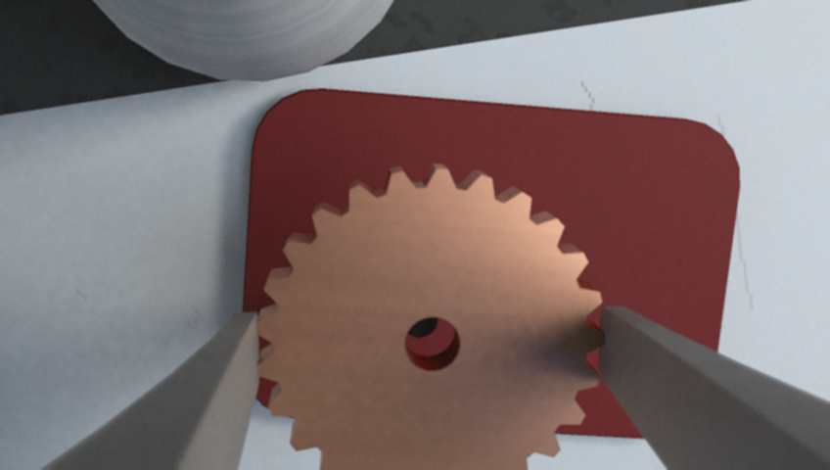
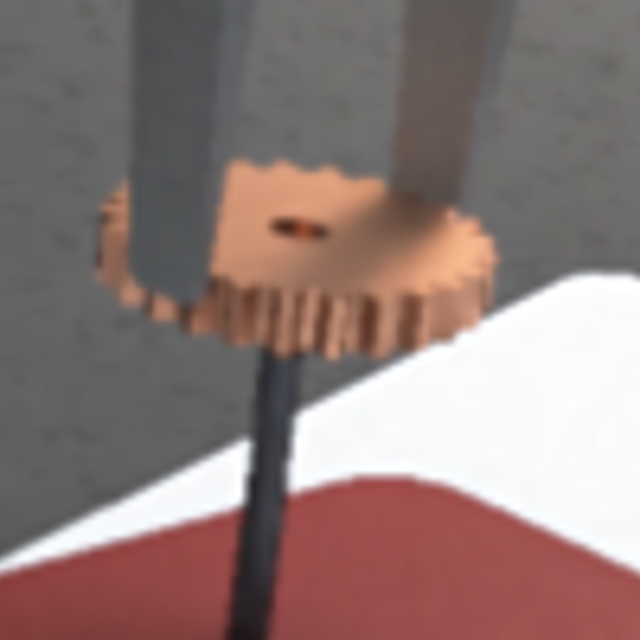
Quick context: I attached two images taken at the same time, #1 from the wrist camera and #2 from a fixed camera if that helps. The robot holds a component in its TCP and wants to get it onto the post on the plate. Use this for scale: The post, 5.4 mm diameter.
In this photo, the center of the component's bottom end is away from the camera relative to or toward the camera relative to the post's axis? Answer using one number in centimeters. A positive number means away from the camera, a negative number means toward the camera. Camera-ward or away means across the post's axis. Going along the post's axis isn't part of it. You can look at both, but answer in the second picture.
+0.1
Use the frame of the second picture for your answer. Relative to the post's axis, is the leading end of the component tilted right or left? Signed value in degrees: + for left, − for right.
0
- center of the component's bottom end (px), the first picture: (428, 330)
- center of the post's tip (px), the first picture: (419, 319)
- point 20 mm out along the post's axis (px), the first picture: (431, 358)
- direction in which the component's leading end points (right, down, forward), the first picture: [-0.07, -0.16, 0.98]
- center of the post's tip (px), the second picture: (283, 349)
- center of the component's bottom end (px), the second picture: (291, 286)
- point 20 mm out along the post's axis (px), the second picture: (303, 189)
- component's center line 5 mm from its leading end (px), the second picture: (296, 246)
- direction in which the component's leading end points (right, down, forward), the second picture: [-0.09, 0.93, 0.35]
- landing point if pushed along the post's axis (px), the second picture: (283, 347)
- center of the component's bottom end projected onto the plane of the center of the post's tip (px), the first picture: (423, 316)
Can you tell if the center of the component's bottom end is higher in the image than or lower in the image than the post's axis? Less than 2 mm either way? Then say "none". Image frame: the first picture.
none
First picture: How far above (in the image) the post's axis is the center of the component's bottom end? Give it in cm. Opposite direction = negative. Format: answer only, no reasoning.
0.0
